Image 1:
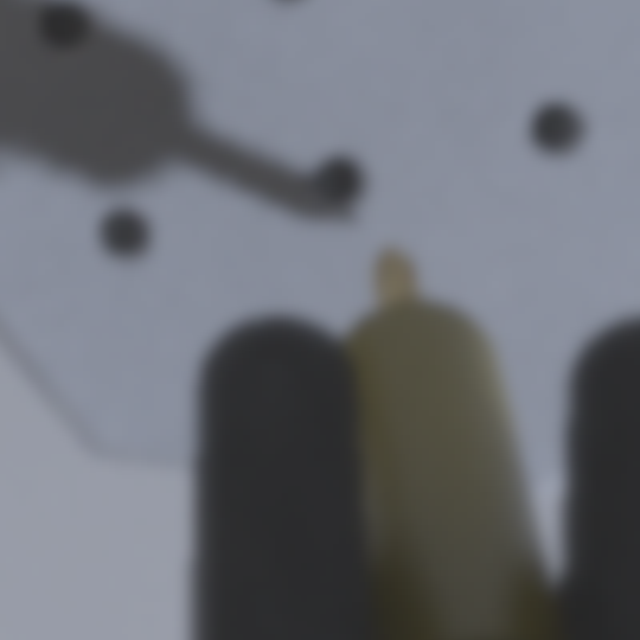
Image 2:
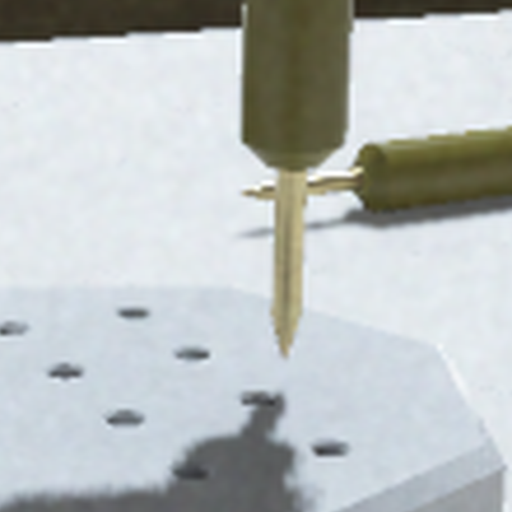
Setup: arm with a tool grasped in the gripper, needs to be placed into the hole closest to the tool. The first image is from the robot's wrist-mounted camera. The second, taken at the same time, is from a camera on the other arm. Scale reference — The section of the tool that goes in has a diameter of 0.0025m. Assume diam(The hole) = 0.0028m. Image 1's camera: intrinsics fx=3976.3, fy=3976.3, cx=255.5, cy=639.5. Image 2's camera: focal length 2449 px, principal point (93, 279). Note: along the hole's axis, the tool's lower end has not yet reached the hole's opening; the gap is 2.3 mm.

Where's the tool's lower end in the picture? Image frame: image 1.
(388, 247)

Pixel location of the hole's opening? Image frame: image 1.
(336, 182)

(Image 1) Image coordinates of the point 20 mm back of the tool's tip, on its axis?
(416, 392)

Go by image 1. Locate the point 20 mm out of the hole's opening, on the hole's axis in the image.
(359, 319)

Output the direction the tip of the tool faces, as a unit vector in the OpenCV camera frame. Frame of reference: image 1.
[-0.04, -0.44, 0.90]

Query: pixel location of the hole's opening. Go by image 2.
(257, 398)

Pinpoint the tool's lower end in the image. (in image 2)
(284, 359)

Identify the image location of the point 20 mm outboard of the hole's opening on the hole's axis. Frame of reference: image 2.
(265, 159)

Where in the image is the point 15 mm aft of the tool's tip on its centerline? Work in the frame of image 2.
(291, 182)

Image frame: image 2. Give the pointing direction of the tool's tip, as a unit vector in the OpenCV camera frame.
[-0.01, 0.95, 0.30]

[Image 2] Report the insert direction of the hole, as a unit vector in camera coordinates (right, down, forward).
[-0.01, 0.95, 0.30]

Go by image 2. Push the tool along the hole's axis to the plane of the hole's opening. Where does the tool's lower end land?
(283, 385)

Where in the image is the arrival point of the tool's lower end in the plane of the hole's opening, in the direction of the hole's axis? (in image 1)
(385, 232)

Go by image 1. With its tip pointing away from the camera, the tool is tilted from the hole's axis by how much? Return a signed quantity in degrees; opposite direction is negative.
0

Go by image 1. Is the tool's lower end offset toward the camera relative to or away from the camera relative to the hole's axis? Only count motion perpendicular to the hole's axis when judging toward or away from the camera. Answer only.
away

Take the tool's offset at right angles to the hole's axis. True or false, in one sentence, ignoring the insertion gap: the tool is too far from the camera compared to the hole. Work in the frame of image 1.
True, it is too far from the camera.

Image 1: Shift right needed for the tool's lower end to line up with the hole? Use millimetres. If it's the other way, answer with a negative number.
-2
